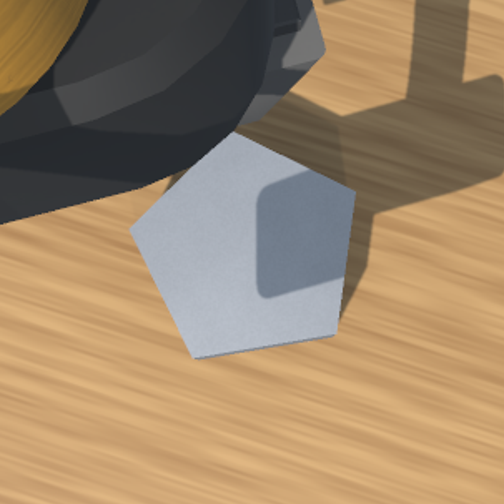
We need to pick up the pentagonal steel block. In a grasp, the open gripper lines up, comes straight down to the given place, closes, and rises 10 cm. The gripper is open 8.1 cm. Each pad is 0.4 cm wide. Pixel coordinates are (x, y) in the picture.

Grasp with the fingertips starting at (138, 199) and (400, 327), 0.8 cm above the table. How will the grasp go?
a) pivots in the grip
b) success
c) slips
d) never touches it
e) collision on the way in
b
